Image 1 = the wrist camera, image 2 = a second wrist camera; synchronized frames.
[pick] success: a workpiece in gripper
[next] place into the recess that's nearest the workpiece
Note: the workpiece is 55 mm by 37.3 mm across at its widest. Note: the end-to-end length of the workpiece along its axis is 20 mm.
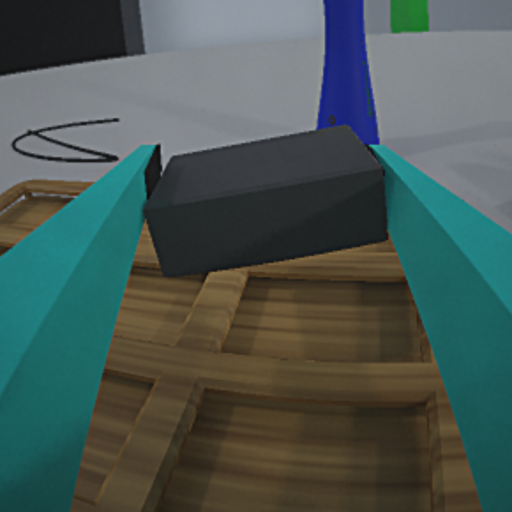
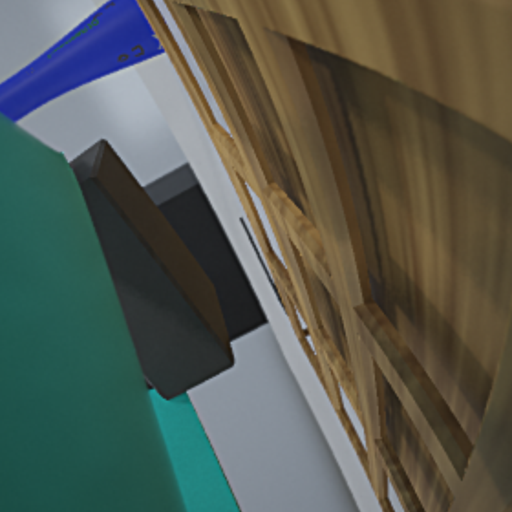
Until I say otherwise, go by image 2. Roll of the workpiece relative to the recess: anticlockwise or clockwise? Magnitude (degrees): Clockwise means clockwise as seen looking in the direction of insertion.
12.4° anticlockwise
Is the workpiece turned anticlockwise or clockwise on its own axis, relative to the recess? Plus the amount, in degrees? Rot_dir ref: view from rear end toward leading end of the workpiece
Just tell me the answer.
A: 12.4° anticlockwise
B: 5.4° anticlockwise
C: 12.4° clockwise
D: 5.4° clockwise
A
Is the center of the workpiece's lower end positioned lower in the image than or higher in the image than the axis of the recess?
lower
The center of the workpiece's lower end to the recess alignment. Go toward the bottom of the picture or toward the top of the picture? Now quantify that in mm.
13.5 mm up
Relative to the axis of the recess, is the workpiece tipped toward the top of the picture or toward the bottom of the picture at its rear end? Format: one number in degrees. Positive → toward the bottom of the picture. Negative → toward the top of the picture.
4.8
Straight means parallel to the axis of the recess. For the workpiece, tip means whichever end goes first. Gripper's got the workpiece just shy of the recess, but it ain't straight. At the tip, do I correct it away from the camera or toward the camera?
Away
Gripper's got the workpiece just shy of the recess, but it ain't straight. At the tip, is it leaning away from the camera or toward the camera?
Toward
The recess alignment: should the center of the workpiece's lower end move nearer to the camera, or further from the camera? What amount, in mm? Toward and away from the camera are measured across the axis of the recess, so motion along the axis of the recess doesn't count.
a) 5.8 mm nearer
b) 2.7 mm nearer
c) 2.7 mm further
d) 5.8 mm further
a
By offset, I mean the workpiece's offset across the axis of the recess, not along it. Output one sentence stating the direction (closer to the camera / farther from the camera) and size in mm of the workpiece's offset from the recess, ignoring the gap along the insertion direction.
The workpiece is 5.8 mm farther from the camera.
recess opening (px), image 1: (325, 308)
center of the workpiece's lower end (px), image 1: (272, 228)
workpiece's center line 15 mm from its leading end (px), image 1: (263, 178)
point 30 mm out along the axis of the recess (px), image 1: (326, 226)
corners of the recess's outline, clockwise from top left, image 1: (247, 266), (413, 271), (424, 358), (216, 347)
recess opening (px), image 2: (254, 130)
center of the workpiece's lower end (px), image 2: (169, 243)
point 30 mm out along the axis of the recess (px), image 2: (141, 192)
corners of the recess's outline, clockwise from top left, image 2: (176, 7), (237, 27), (326, 268), (262, 188)
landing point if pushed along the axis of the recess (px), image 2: (278, 183)
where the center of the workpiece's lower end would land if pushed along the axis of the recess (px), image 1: (277, 311)
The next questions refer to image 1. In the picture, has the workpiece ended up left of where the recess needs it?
Yes
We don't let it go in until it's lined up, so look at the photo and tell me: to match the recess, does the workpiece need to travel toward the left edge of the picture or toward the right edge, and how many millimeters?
Toward the right edge, 14.7 mm
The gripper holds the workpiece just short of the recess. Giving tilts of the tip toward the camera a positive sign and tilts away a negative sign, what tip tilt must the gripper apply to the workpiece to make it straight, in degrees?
-2.9°
